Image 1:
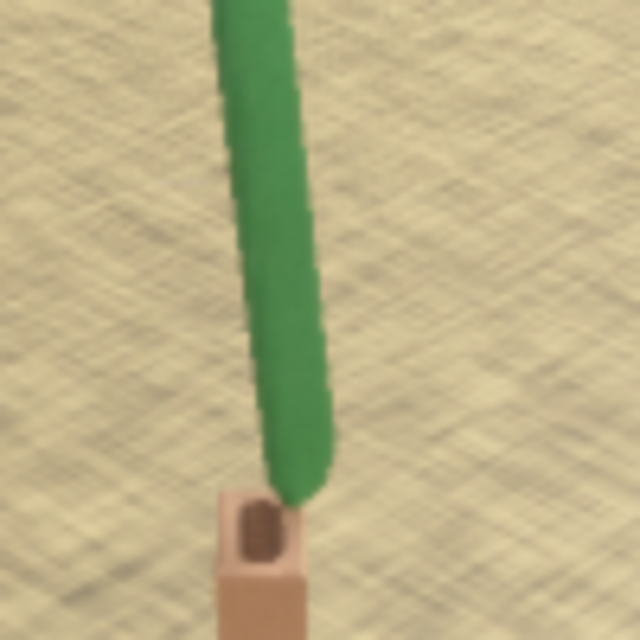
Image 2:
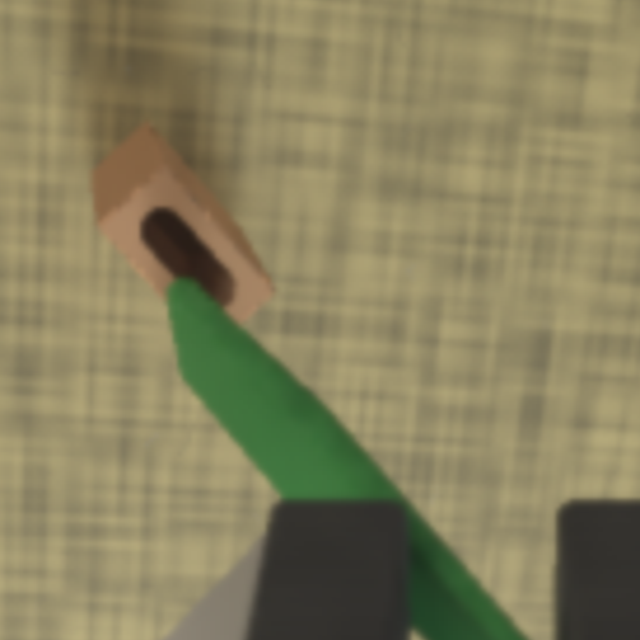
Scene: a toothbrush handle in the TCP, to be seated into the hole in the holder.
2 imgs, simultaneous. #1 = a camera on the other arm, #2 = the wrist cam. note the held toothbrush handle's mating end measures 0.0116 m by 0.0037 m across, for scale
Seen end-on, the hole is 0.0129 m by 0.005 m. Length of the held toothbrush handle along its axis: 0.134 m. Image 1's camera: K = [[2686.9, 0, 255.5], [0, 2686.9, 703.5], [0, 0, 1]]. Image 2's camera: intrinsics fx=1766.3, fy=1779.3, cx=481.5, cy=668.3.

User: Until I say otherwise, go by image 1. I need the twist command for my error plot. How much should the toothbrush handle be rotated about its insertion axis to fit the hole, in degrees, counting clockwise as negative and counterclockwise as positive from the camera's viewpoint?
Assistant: 32°
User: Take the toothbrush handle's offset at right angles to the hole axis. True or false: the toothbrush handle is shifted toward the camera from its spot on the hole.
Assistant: False
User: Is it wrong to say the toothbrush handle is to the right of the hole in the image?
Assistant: No
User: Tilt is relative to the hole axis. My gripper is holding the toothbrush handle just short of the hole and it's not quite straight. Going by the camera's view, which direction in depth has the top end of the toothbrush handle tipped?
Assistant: Away from the camera
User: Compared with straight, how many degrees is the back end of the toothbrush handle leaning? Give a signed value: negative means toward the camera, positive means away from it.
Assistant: +6°
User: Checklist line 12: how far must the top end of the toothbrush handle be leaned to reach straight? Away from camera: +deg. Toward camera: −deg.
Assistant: -6°
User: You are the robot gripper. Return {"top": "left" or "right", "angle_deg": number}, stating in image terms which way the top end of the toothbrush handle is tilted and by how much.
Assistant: {"top": "left", "angle_deg": 6}
